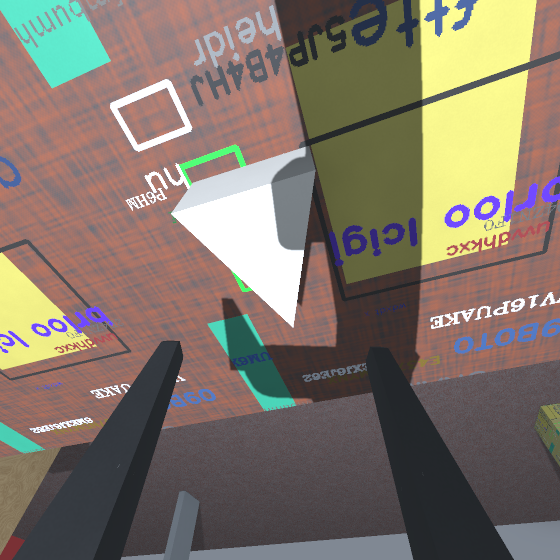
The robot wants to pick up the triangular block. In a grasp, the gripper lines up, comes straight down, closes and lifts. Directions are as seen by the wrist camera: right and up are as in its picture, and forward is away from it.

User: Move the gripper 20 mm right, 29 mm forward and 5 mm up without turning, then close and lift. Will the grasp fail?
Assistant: Yes.

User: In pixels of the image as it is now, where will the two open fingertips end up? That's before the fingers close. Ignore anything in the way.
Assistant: (235, 328) and (389, 332)

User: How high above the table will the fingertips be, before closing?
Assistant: 42 mm
